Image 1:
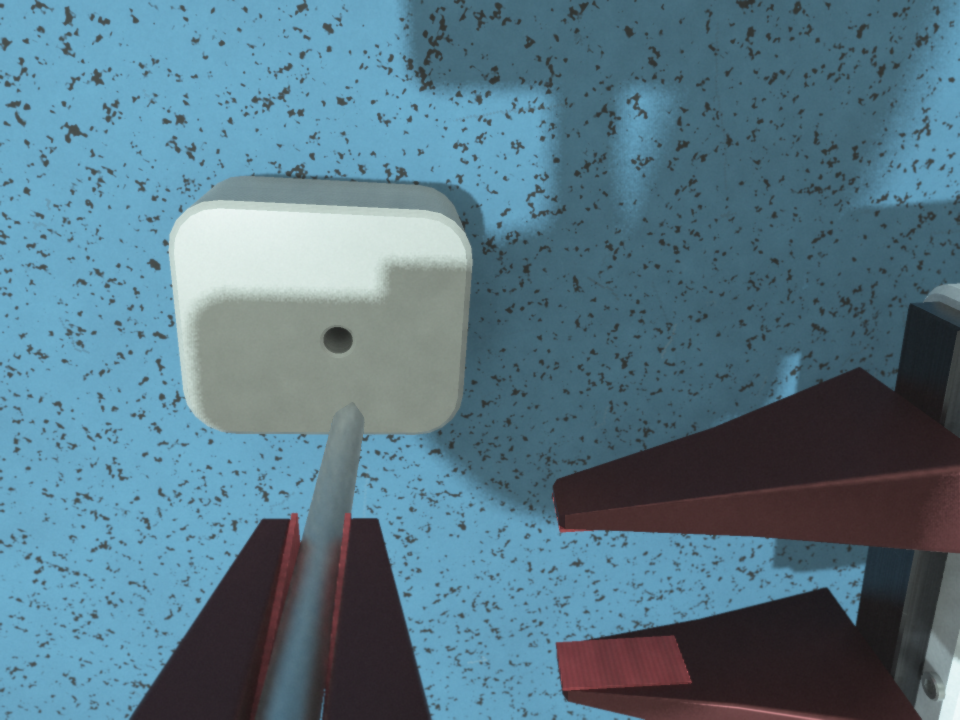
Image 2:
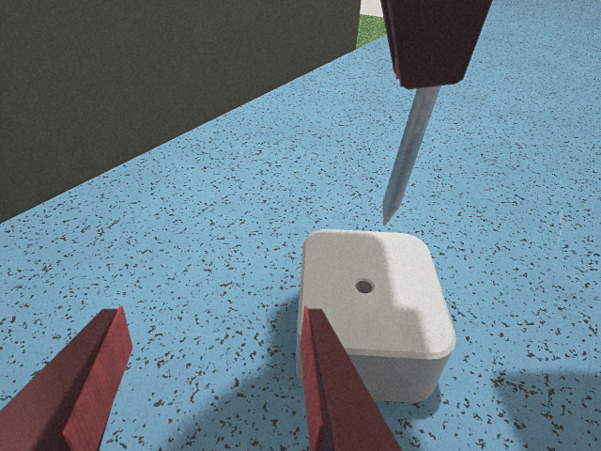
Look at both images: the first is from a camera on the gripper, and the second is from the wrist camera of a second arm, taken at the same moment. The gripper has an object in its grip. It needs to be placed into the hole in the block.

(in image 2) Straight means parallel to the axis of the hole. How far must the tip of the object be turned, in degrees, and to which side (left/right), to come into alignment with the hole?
5 degrees, right

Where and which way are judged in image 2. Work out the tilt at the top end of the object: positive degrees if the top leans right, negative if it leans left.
+5°

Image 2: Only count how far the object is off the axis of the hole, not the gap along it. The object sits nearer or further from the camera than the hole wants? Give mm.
Nearer, 3.7 mm.

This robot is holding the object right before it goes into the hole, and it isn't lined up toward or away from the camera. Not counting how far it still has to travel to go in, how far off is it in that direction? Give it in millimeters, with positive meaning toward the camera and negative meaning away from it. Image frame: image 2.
+3.7 mm

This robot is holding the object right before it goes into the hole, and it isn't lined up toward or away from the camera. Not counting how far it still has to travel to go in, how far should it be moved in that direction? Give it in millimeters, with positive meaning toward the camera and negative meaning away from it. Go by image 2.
-3.7 mm

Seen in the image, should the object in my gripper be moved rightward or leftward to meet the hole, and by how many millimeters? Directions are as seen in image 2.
Leftward, 2.4 mm

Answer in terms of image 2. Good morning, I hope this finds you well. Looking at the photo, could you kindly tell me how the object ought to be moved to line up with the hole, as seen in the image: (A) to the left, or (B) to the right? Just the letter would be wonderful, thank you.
A

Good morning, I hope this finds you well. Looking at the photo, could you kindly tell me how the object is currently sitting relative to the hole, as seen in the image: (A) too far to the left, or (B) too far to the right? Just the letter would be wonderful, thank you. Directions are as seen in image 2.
B

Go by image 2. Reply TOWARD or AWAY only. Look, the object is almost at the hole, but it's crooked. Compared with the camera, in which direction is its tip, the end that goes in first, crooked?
TOWARD

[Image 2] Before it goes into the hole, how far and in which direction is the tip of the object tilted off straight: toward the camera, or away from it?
3° toward the camera

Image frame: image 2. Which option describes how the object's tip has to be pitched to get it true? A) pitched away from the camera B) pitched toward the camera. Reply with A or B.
A
